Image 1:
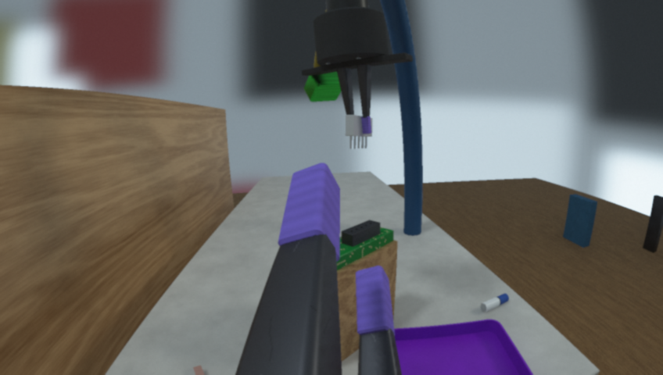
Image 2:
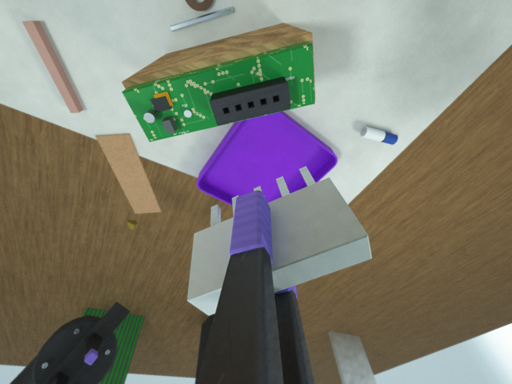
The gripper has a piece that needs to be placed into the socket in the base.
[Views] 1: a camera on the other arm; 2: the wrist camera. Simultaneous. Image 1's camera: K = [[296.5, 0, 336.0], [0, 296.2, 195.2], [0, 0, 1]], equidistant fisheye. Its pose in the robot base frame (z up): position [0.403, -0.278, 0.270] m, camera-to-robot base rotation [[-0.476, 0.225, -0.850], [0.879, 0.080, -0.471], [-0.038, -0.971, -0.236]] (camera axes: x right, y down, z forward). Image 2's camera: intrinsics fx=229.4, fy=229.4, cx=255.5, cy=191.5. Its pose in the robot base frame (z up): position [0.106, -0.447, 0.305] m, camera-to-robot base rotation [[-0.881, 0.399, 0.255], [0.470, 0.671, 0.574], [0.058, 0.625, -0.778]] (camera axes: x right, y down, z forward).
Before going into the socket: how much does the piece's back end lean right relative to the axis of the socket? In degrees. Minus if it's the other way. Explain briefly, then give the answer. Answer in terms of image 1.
Leading end at (359, 148)
30 mm back along its center line: (359, 119)
If it were straight, that would be at (358, 119)
The difference has a component of 1.5 px right
At about 0.98 px/mm, that's 1.5 / 0.98 = 1.5 mm
Its back end leans asin(1.5 / 30) = 3° that way, so its leading end points left
Answer: 3
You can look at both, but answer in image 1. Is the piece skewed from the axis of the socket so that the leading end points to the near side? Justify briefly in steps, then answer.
If it were straight, the piece would be seen about 85° from end-on
It's seen about 88° from end-on
Its back end leans 88 - 85 = 3° to the far side, so its leading end points to the near side
Answer: Yes
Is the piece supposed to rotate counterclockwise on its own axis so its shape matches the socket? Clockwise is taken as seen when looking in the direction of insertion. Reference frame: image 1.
No
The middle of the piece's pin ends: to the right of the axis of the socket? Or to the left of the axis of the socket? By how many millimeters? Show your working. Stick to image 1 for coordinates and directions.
Leading end at (359, 148), socket at (361, 226)
Gap along the axis ≈ 85.0 mm
Pushed straight in, it lands at (360, 226)
Its miss has a component of 0.6 px left
Scale that way ≈ 0.92 px/mm
Offset = 0.6 / 0.92 = 0.7 mm
Answer: Left, 0.7 mm
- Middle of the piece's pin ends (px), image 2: (258, 189)
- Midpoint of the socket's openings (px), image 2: (250, 104)
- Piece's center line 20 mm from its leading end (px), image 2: (268, 235)
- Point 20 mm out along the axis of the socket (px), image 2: (252, 116)
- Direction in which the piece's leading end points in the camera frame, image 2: [-0.13, -0.61, 0.78]
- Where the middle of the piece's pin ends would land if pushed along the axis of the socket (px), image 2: (249, 105)
